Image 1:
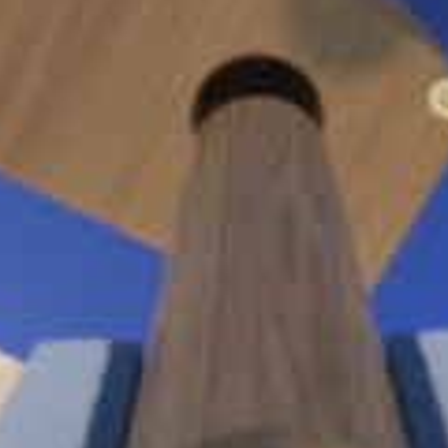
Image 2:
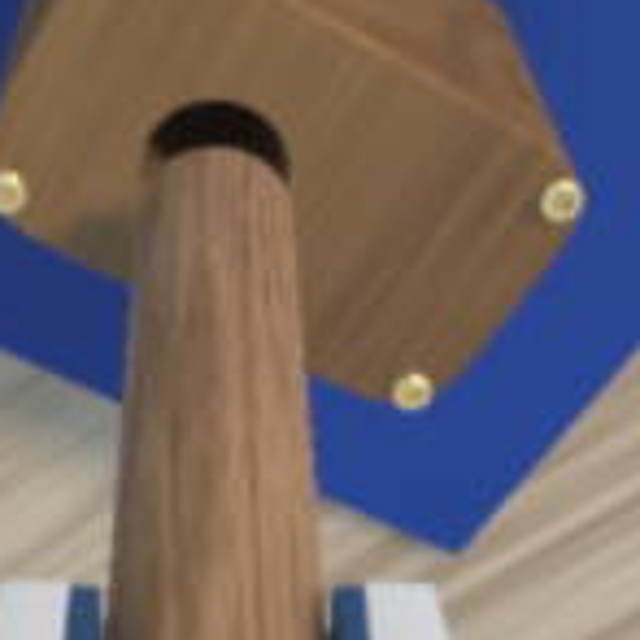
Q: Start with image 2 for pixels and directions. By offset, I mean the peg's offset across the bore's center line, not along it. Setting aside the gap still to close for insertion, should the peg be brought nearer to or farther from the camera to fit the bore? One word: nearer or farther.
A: farther

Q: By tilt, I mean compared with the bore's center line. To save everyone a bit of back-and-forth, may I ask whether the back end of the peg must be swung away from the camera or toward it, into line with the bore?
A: Toward

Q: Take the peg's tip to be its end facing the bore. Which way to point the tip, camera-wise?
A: Away from the camera.
